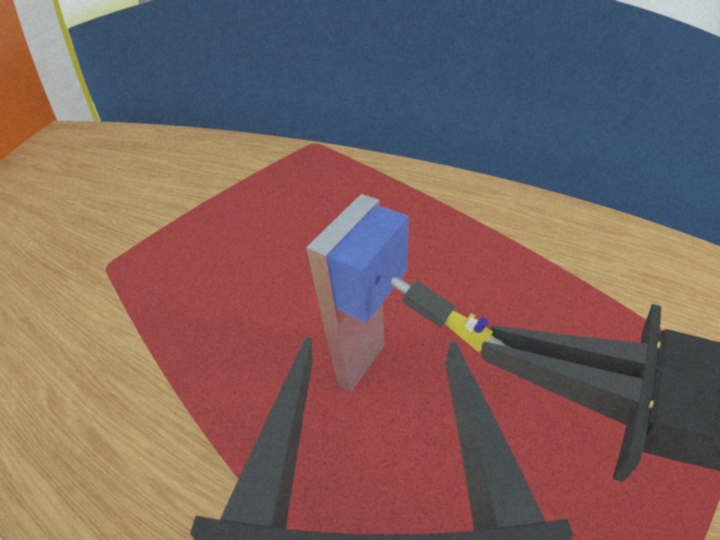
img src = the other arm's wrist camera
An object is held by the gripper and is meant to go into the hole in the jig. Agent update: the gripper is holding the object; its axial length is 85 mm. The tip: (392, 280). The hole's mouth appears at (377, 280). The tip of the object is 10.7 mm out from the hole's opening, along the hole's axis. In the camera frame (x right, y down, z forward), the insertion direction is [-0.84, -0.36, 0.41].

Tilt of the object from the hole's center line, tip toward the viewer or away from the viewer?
toward
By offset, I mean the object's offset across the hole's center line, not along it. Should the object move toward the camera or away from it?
away
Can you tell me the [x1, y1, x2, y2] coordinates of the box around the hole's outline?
[374, 275, 380, 285]
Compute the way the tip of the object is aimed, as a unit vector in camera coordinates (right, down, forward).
[-0.80, -0.53, 0.27]
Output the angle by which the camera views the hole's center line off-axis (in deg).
69
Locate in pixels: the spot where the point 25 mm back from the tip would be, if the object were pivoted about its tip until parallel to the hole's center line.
(435, 298)
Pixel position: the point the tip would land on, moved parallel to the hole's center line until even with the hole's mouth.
(375, 272)
